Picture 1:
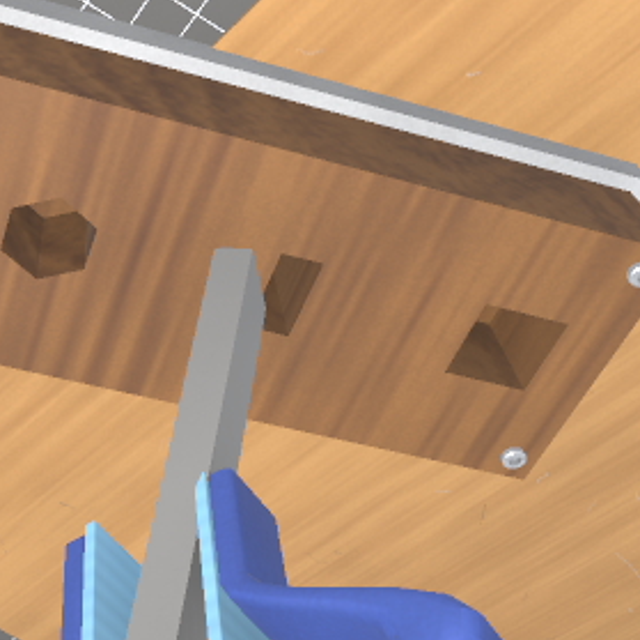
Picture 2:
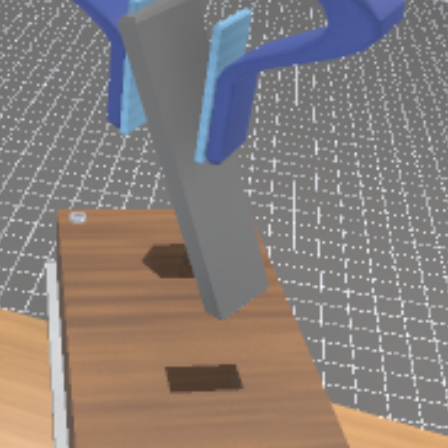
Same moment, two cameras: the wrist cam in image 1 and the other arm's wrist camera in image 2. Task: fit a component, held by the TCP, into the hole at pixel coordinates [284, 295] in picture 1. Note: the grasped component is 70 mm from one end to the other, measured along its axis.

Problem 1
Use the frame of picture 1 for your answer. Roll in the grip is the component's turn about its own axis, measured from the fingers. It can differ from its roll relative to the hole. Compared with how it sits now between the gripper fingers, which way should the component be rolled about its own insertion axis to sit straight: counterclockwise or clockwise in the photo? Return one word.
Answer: counterclockwise

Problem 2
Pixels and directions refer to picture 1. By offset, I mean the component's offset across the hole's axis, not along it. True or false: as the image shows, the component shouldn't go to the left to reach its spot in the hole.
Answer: True

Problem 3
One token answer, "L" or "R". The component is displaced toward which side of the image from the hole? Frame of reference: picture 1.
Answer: L

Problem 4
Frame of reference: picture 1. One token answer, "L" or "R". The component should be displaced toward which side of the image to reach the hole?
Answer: R

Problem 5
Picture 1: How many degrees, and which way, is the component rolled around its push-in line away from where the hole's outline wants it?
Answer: 29° counterclockwise.

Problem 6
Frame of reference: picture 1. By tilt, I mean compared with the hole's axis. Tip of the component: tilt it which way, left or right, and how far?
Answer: 18° to the left

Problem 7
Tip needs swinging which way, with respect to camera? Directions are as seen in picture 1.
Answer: Away from the camera.

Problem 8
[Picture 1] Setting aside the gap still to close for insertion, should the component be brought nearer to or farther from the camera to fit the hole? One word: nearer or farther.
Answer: farther

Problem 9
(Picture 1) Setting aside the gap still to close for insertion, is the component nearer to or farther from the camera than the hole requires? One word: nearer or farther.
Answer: nearer

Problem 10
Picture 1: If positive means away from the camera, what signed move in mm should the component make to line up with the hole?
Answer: +14.6 mm
